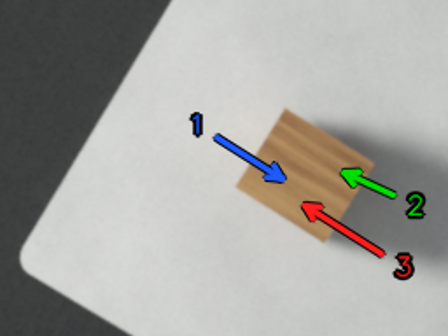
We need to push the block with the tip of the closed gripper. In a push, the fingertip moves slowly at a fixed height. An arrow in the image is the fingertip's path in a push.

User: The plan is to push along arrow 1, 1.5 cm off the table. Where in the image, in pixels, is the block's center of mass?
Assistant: [305, 177]

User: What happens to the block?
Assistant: It slides, and turns counterclockwise by about 15° (seen from above).
